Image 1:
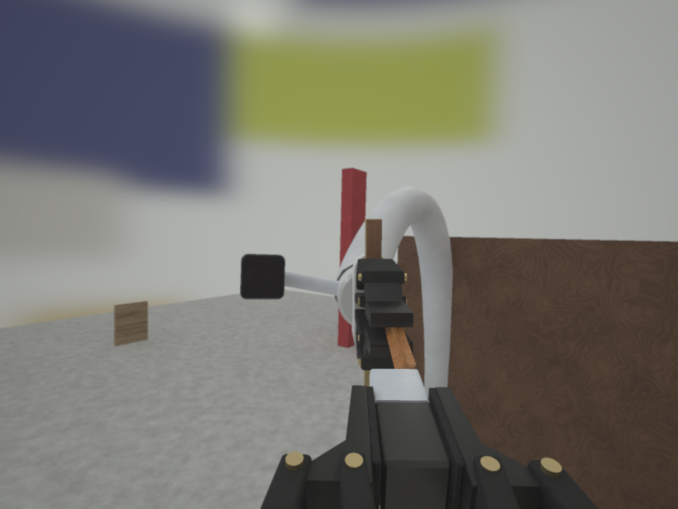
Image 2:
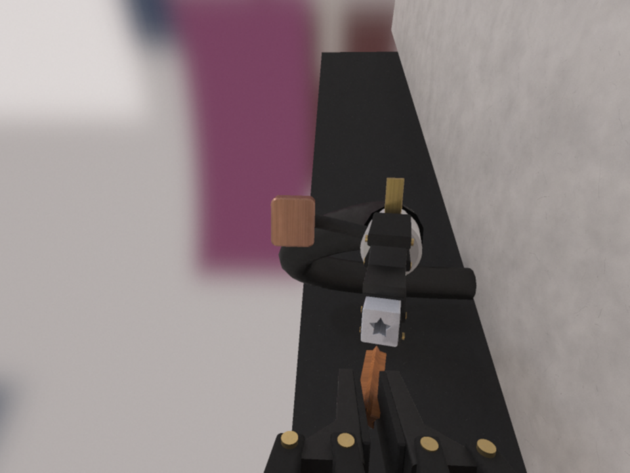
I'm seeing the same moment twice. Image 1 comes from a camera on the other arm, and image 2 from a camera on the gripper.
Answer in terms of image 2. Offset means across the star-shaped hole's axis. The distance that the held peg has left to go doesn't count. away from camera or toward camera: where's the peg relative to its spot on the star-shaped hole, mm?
away from camera, 7.4 mm
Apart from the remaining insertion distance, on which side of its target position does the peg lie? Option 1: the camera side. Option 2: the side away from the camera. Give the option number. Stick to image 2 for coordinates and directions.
2
